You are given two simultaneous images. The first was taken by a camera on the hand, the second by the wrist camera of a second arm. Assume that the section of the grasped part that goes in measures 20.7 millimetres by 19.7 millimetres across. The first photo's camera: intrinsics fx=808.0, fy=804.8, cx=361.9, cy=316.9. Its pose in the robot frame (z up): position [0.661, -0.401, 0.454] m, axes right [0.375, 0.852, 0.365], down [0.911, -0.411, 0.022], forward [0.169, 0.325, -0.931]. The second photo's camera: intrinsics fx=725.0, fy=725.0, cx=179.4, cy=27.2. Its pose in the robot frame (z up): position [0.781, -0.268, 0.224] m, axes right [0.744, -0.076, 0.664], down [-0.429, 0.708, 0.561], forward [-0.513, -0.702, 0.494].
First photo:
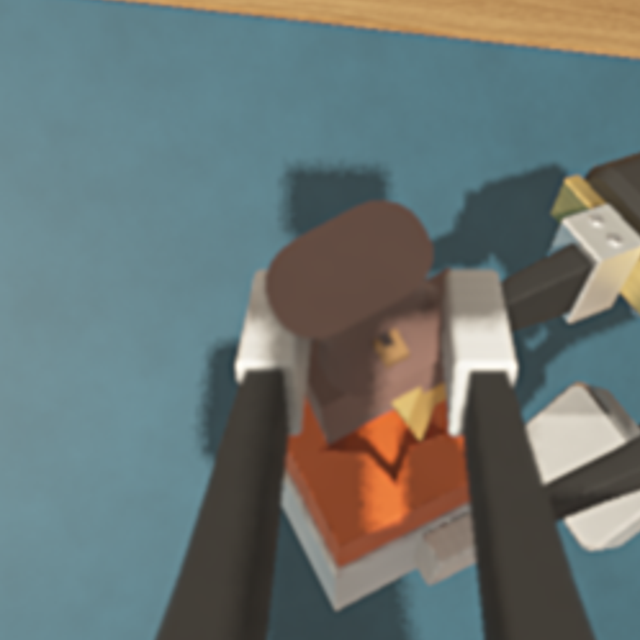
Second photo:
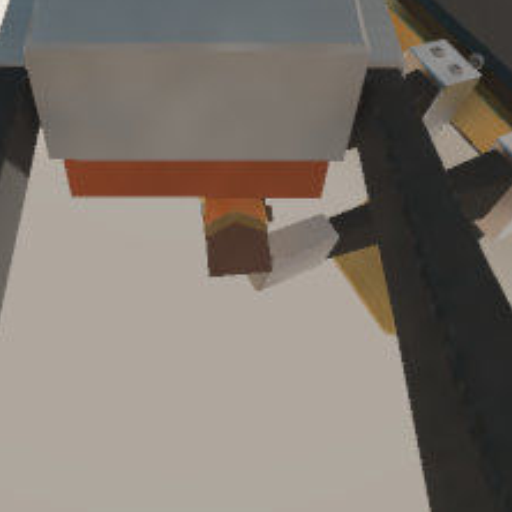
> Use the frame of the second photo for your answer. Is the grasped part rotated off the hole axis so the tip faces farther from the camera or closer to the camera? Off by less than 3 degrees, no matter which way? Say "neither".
closer

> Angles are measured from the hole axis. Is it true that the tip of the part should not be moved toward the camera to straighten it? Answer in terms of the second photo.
Yes

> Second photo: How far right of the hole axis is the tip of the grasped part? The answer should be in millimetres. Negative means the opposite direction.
7

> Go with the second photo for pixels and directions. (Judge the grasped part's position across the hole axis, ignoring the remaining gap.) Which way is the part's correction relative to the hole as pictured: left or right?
Left

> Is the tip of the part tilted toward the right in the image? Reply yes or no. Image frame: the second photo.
no

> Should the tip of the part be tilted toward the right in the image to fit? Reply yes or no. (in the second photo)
yes

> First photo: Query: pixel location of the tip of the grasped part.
[411, 383]

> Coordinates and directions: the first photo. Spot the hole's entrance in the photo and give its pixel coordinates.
[383, 421]

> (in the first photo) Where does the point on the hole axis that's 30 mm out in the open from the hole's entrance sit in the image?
[391, 343]

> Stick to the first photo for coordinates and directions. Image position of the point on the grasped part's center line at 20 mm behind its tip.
[390, 345]

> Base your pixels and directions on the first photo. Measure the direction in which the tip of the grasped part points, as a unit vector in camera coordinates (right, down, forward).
[0.22, 0.38, 0.90]

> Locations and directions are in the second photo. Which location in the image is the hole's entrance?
[195, 98]

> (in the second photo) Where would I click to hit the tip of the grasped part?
[230, 181]

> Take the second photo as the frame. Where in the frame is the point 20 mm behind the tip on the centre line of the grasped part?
[233, 202]

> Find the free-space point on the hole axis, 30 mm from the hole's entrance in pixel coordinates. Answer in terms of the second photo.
[195, 190]

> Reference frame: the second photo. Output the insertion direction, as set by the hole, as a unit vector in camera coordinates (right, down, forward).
[-0.02, -0.70, -0.71]

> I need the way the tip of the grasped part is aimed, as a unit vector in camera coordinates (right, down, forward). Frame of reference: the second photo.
[-0.09, -0.44, -0.90]

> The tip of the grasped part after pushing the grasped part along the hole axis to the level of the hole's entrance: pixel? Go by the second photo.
[235, 100]

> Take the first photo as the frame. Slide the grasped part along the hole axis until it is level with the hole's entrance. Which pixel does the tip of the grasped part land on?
[401, 448]

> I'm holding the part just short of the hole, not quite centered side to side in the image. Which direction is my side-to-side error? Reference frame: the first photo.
Rightward.

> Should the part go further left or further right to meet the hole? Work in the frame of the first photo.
left

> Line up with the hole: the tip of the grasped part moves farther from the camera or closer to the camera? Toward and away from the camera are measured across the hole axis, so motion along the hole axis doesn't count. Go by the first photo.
farther

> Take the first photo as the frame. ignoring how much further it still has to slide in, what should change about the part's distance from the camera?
make it farther
